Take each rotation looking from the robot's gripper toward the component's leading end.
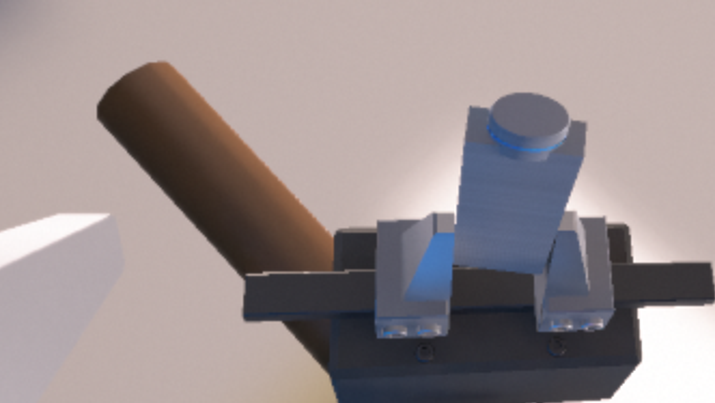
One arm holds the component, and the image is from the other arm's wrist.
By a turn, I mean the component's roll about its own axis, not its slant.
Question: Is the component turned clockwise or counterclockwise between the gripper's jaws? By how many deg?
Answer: counterclockwise, 8°
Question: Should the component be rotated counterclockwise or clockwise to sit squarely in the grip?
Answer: clockwise
